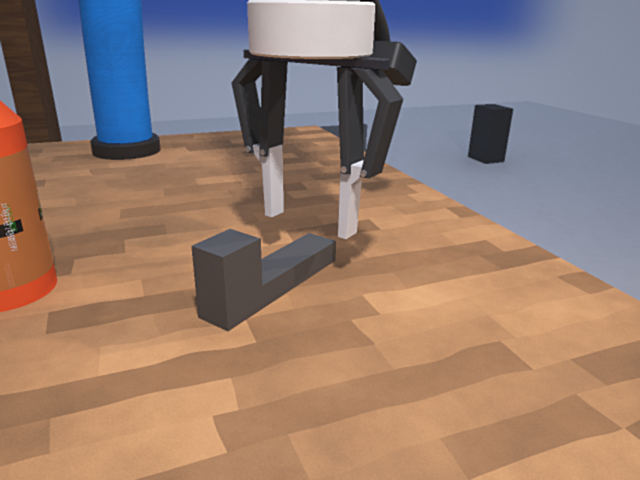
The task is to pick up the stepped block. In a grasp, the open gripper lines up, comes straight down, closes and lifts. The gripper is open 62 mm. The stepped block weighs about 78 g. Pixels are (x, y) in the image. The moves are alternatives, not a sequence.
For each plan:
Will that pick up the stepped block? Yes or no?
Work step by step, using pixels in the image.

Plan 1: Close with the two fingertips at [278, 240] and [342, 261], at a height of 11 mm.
Way in: clear.
The fingers overlap it by 7 mm from their tips.
Width at the pads: 26 mm
Once gripped, the pads press on it head-on.
Weight: about 78 g
Center of mass: [259, 272], 61 mm horizontally from the middle of where it's gripped
The pads can hold that.
Answer: Yes

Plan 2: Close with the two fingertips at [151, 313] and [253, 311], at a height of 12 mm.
Way in: clear.
The fingers overlap it by 40 mm from their tips.
They only catch its edge, so the first finger pushes it aside.
Answer: No

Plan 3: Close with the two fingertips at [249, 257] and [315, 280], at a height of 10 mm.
Way in: clear.
The fingers overlap it by 7 mm from their tips.
Width at the pads: 26 mm
Once gripped, the pads press on it head-on.
Weight: about 78 g
Center of mass: [259, 272], 25 mm horizontally from the middle of where it's gripped
The pads can hold that.
Answer: Yes
